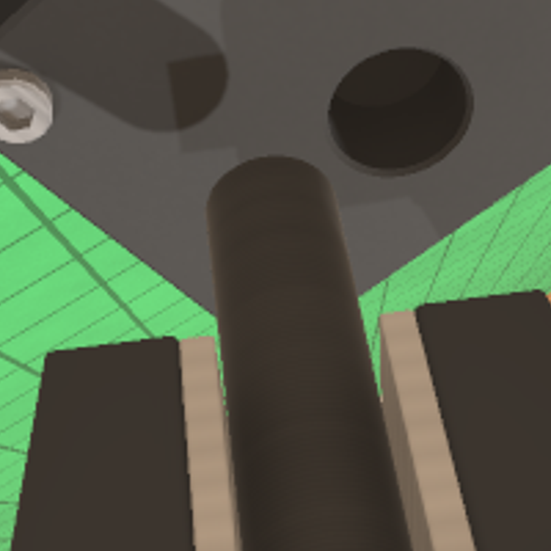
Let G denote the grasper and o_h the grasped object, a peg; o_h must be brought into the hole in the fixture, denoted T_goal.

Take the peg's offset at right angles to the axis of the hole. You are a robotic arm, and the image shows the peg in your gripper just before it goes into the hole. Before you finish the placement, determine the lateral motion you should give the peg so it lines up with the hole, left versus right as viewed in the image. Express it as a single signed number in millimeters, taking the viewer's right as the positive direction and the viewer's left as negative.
+13.0 mm
